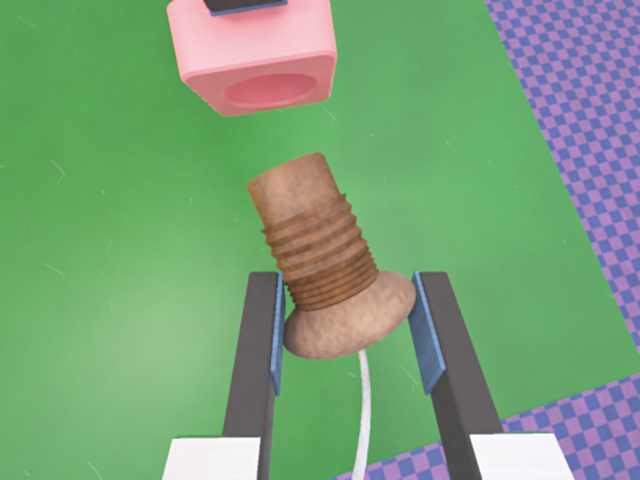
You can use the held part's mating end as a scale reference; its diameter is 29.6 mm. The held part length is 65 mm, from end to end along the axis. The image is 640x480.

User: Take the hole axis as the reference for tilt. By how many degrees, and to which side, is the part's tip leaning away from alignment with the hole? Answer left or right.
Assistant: 14 degrees, left
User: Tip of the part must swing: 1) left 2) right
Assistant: 2
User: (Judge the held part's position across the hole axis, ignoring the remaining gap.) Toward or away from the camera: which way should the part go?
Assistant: Toward the camera
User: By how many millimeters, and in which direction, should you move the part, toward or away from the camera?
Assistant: 7 mm toward the camera
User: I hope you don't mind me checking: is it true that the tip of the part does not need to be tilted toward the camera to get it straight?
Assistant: No
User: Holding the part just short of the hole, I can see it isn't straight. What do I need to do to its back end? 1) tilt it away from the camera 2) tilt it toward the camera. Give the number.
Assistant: 1
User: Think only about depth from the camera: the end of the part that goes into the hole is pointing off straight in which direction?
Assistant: Away from the camera
